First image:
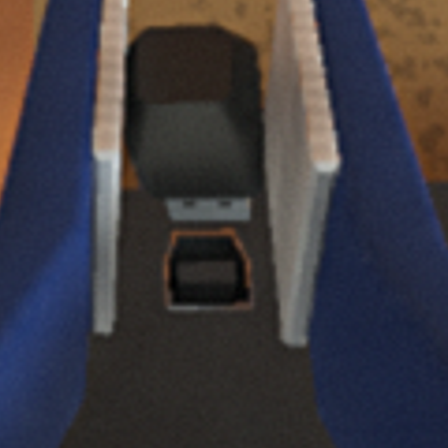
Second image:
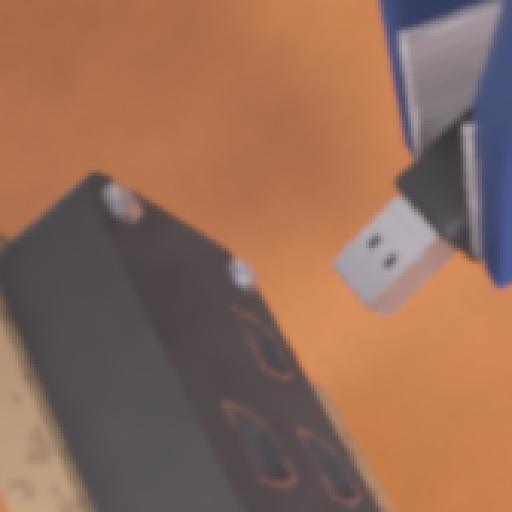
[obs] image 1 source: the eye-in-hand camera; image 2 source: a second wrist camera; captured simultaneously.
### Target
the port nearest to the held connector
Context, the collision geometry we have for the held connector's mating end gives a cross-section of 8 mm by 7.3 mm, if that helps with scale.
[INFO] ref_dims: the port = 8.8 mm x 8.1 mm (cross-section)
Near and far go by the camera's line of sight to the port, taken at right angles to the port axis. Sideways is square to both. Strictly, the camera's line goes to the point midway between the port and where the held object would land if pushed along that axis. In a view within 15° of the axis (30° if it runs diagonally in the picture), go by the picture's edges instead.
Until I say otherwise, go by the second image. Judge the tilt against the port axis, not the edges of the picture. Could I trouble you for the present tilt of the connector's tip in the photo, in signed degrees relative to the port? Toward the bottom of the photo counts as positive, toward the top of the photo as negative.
+10°
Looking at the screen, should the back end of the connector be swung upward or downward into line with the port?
downward
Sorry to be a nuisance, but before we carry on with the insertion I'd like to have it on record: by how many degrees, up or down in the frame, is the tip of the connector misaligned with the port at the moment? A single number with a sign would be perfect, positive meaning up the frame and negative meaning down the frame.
-10°
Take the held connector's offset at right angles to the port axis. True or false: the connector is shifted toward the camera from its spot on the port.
False
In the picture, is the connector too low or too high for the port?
It's too low in the picture.
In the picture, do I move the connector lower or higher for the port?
Move it higher in the picture.
